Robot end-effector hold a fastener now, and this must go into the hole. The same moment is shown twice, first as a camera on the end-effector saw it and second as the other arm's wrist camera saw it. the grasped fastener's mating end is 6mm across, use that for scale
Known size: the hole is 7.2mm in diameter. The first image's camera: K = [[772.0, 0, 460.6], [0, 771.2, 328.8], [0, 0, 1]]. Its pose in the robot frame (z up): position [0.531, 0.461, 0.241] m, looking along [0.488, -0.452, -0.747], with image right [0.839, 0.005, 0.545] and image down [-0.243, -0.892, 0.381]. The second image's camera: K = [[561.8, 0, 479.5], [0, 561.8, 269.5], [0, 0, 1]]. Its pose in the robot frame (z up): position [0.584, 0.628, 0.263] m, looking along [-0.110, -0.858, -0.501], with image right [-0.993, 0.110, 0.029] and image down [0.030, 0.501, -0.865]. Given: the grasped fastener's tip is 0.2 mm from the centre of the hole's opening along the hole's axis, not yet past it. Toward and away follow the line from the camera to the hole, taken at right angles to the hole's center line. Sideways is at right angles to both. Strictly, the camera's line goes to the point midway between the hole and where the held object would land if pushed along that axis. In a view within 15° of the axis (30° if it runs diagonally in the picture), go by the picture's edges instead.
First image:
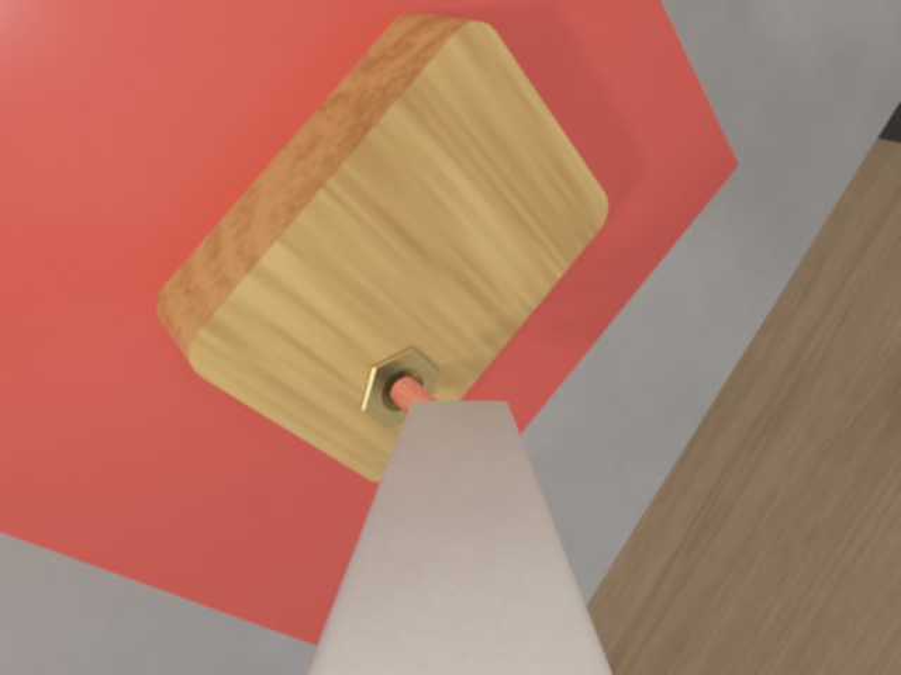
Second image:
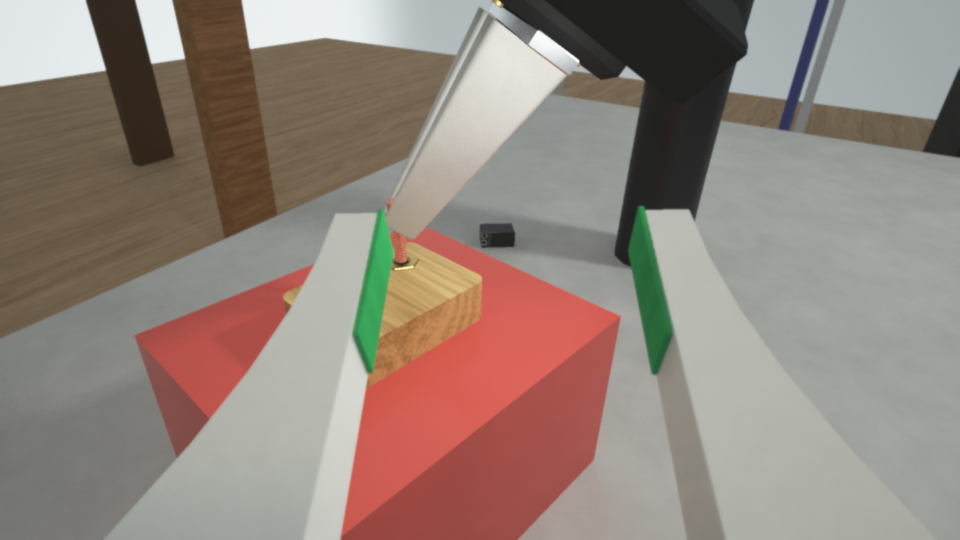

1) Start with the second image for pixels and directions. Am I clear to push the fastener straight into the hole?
Yes. It's lined up and straight, so push it straight in.
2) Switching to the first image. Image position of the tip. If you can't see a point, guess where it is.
[403, 390]
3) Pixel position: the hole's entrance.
[402, 390]
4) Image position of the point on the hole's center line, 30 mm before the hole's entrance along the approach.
[490, 469]
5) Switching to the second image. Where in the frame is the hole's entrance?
[401, 260]
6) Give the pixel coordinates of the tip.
[401, 260]
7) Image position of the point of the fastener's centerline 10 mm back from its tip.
[400, 242]
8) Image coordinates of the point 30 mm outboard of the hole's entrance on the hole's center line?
[398, 204]
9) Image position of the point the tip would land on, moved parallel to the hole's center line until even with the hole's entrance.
[401, 260]
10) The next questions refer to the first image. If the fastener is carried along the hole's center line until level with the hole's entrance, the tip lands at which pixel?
[403, 390]
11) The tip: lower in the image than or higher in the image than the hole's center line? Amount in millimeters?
0 mm
